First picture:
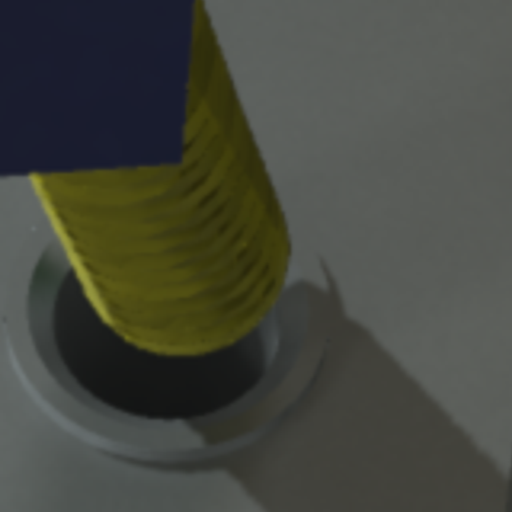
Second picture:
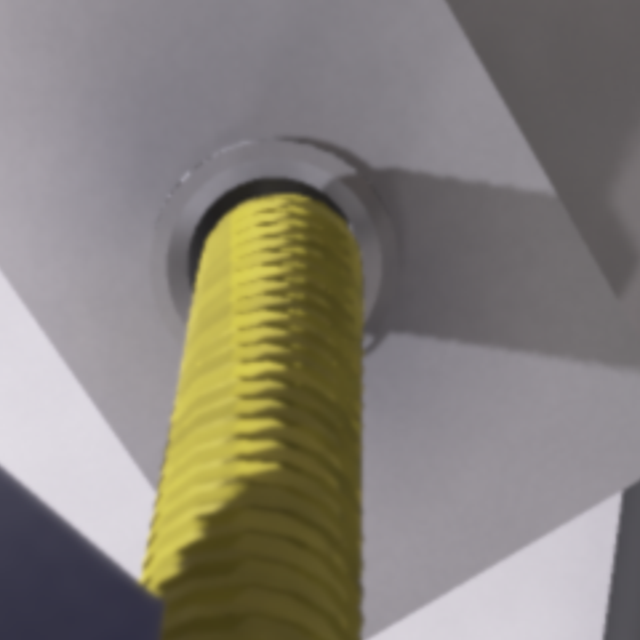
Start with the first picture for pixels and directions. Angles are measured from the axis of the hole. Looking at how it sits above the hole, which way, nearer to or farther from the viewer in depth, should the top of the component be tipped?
Away from the viewer

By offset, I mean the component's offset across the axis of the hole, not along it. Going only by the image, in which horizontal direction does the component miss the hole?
Rightward

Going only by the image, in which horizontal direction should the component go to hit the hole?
Leftward

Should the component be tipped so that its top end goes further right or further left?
right

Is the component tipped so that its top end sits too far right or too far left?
left

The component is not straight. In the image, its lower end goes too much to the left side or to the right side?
right
